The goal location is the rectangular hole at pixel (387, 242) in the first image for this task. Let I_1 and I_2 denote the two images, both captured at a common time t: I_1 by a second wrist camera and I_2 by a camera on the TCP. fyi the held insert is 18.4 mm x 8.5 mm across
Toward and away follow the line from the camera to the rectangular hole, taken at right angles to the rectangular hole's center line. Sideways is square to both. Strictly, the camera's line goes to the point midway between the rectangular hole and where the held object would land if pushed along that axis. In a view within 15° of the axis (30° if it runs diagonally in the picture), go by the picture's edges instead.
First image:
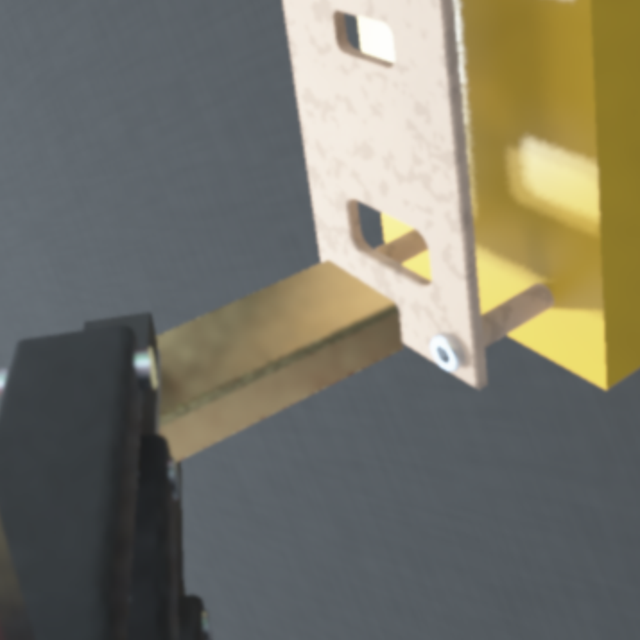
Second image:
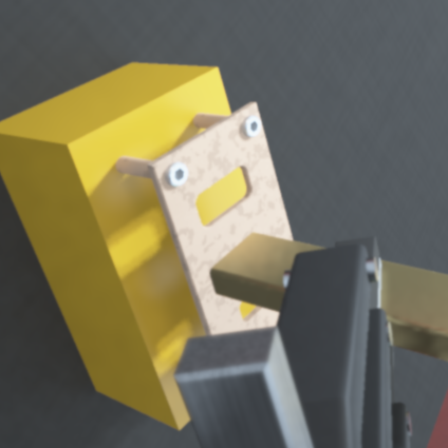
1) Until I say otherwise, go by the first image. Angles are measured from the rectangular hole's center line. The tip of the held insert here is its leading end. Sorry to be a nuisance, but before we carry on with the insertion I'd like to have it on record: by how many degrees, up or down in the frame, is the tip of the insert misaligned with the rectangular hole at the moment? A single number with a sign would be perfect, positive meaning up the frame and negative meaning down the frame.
-3°
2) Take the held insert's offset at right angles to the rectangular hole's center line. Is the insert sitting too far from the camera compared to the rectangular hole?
No
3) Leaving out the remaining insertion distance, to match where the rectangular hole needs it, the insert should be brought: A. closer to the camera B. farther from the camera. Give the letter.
B
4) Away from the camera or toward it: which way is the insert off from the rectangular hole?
toward
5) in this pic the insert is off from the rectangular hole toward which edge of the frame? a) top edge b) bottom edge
b
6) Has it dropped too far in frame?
Yes
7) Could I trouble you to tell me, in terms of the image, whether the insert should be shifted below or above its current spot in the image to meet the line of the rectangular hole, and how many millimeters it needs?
Above, 7 mm
